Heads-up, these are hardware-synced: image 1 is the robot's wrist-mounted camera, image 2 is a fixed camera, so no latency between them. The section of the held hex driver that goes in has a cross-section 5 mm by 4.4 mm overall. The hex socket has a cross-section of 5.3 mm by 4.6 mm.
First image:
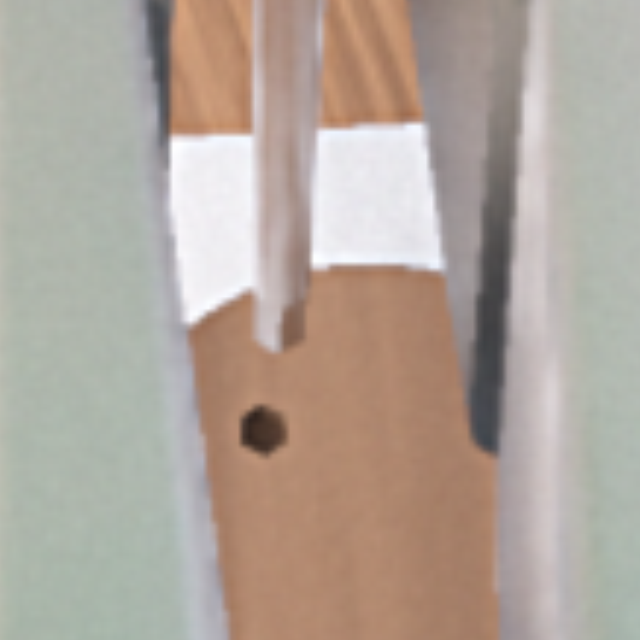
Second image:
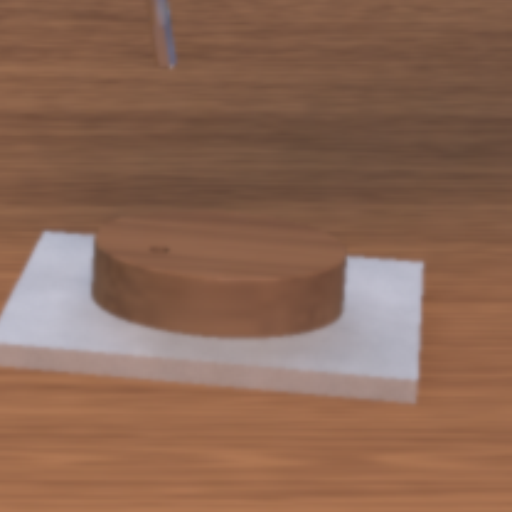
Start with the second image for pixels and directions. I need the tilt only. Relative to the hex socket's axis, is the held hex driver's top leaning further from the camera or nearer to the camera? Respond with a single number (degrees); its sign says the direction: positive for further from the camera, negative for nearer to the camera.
0
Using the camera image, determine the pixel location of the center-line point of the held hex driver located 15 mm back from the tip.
(157, 2)
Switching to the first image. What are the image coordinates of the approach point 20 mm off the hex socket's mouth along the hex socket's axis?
(270, 390)
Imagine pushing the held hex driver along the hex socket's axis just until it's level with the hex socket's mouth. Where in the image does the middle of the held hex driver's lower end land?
(263, 422)
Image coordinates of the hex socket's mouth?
(263, 430)
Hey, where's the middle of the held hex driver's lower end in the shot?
(279, 327)
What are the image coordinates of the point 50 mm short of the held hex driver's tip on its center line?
(287, 45)
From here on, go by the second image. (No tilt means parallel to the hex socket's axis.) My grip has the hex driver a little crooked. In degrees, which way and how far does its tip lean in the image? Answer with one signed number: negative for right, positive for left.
-11°
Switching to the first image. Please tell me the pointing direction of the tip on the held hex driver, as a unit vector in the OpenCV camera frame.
[0.04, 0.59, 0.81]
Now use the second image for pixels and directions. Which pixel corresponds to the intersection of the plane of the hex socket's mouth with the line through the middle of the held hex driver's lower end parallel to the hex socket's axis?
(155, 249)
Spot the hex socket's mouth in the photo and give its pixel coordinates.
(158, 249)
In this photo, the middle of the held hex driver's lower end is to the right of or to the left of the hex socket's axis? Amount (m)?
Left, 0.0007 m
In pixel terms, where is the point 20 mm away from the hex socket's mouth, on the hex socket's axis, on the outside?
(163, 166)
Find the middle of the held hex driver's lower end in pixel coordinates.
(166, 66)
